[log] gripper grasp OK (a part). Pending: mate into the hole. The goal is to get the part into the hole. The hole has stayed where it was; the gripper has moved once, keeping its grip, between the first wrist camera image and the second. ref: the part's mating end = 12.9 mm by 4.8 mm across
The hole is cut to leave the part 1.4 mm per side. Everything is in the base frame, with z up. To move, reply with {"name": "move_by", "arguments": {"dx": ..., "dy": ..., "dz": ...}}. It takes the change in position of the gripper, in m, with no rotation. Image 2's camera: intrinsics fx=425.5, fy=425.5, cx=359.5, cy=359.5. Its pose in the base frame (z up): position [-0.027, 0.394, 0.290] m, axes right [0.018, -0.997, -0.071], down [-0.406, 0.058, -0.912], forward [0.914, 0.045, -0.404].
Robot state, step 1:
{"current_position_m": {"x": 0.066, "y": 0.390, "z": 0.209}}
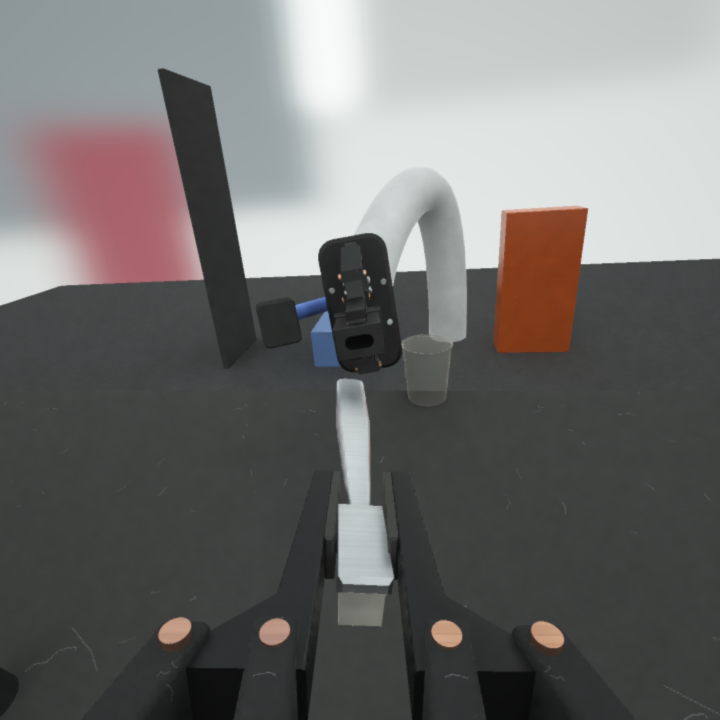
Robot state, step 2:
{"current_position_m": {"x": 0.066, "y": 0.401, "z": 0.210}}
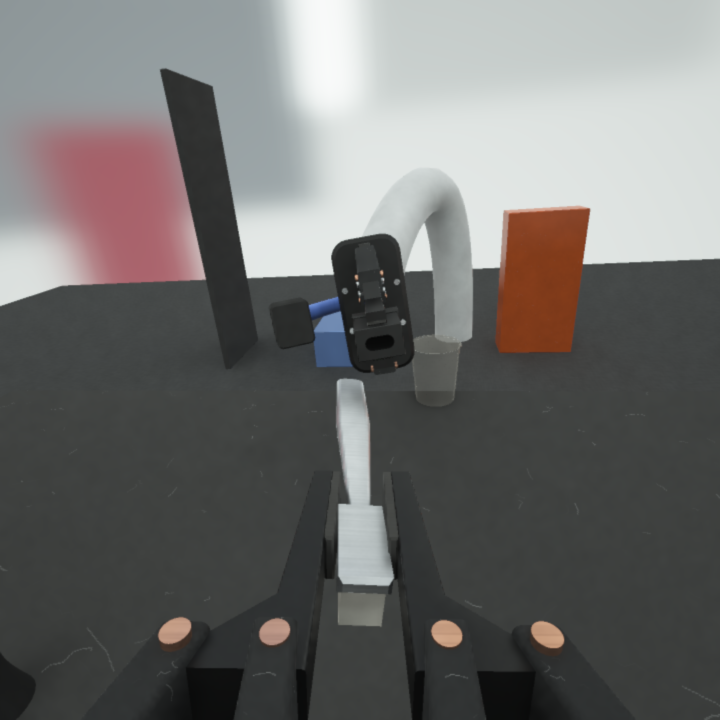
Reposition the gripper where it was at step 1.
{"name": "move_by", "arguments": {"dx": 0.000, "dy": -0.011, "dz": -0.001}}
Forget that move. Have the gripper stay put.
{"name": "move_by", "arguments": {"dx": 0.000, "dy": 0.000, "dz": 0.000}}
